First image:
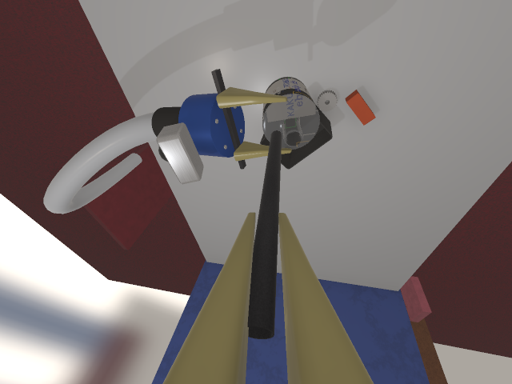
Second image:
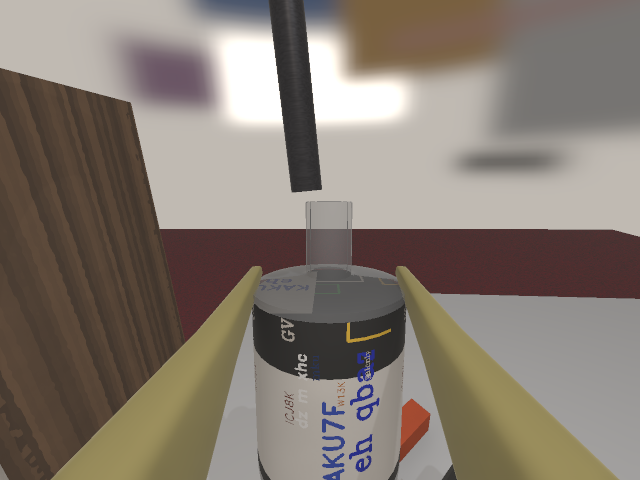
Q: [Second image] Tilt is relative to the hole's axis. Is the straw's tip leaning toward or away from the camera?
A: It's leaning away from the camera.
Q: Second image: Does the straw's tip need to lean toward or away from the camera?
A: It needs to lean toward the camera.
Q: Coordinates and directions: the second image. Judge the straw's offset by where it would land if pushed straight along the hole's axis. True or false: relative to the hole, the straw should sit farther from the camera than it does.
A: True
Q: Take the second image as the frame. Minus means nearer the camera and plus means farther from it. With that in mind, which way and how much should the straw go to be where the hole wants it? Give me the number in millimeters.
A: +16.5 mm
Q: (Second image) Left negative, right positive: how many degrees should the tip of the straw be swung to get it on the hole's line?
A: -6°
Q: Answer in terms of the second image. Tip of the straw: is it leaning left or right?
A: Right.
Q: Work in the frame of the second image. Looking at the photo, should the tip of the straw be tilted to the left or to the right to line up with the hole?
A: To the left.
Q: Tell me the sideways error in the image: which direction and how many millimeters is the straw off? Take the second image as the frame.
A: Left, 8.4 mm
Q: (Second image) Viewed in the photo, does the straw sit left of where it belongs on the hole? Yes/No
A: Yes
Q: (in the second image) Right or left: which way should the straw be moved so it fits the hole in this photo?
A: right
